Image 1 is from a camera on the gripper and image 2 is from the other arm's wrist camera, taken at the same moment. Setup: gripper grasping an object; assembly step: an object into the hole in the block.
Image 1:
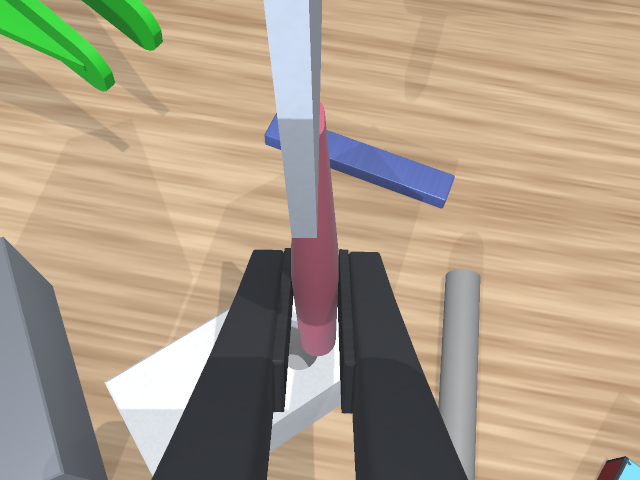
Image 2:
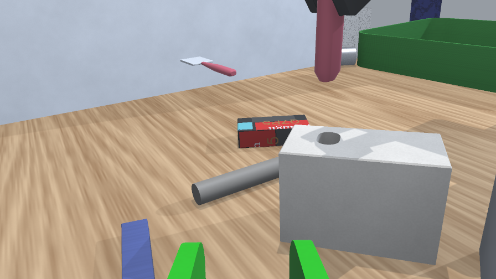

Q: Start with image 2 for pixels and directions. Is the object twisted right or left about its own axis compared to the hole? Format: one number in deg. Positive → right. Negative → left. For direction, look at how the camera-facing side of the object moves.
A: -35
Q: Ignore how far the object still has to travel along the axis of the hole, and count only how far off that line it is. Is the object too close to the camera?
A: No.
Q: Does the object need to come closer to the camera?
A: Yes.
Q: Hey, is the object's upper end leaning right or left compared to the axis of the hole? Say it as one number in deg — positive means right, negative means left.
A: 1
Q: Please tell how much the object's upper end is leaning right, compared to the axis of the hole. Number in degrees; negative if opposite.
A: 1
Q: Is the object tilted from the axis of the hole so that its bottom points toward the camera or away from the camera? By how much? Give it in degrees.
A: Away, 2°
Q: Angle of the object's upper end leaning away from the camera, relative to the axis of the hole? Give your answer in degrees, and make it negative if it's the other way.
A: -2
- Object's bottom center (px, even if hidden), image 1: x=318, y=334
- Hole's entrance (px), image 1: x=294, y=344
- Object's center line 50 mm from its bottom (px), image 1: x=313, y=235
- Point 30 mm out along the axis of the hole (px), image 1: x=293, y=306
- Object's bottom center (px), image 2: x=326, y=79
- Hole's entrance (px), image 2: x=328, y=138
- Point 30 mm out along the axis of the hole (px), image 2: x=330, y=69
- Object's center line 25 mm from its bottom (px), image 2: x=330, y=19
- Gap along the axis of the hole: 23.9 mm
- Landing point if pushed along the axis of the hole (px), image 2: x=325, y=132
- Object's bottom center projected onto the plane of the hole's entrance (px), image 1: x=315, y=361
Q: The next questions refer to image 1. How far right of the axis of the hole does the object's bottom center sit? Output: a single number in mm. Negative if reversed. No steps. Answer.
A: 5.6
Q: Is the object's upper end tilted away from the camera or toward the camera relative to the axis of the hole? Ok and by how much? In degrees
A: Away, 1°
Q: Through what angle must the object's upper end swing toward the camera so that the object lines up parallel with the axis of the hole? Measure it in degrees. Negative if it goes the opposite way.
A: 1
